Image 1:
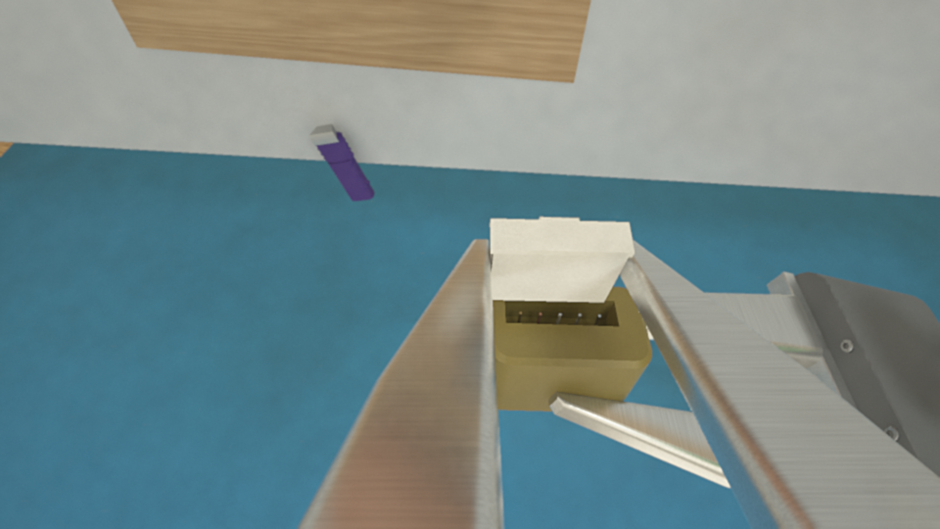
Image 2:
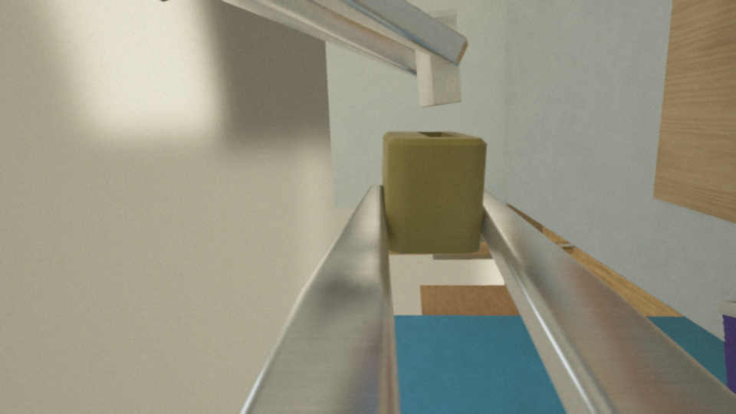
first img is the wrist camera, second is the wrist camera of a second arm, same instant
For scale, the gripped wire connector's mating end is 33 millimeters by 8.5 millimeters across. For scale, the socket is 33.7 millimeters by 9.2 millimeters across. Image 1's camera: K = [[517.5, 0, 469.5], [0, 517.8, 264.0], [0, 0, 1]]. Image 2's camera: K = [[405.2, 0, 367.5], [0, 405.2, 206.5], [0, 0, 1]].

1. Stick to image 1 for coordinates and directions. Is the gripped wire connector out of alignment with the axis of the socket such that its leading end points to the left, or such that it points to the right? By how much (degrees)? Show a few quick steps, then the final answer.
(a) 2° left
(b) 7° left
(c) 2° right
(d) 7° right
Leading end at x=544, y=288
20 mm back along its center line: x=557, y=250
If it were straight, that would be at x=556, y=242
The difference has a component of 2.2 px to the right
At about 3.95 px/mm, that's 2.2 / 3.95 = 0.6 mm
Its rear end leans asin(0.6 / 20) = 2° that way, so its leading end points to the left
Final answer: a
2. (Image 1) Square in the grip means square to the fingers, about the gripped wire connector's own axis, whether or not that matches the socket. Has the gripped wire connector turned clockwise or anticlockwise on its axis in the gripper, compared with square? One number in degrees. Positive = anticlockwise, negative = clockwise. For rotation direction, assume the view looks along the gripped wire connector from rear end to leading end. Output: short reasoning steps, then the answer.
Across its leading end, its midline runs from x=487, y=286 to x=601, y=289
Square in the fingers, that would run from x=487, y=287 to x=601, y=289
So it's rolled about 0°
Final answer: 0
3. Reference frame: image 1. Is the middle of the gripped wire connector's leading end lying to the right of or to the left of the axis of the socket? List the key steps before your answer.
Leading end at x=544, y=288, socket at x=561, y=311
Gap along the axis ≈ 9.6 mm
Pushed straight in, it lands at x=539, y=306
Its miss has a component of 22.0 px to the left
Scale that way ≈ 3.37 px/mm
Offset = 22.0 / 3.37 = 6.5 mm
Final answer: Left
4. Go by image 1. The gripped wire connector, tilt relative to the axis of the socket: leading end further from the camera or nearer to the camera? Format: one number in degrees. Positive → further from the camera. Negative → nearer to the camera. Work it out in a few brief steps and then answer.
If it were straight, the gripped wire connector would be seen about 37° from end-on
It's seen about 31° from end-on
Its rear end leans 37 - 31 = 6° nearer to the camera, so its leading end points further from the camera
Final answer: +6
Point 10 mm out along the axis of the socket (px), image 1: x=567, y=292
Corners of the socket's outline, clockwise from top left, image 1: x=504, y=297, x=614, y=300, x=619, y=326, x=505, y=322
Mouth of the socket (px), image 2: x=436, y=134
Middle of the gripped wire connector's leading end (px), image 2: x=438, y=105
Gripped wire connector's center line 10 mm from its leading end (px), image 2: x=436, y=75
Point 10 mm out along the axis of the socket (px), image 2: x=437, y=103
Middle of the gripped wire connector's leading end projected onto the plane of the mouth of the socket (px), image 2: x=437, y=133
